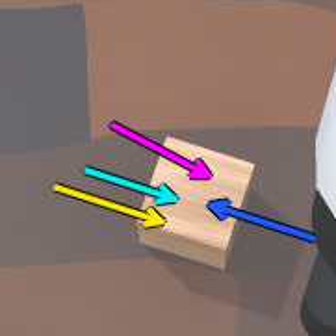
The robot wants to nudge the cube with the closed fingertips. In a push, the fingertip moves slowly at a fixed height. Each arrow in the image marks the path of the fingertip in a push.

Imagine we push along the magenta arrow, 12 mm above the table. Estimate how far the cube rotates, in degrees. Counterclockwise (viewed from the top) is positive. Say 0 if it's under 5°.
-37
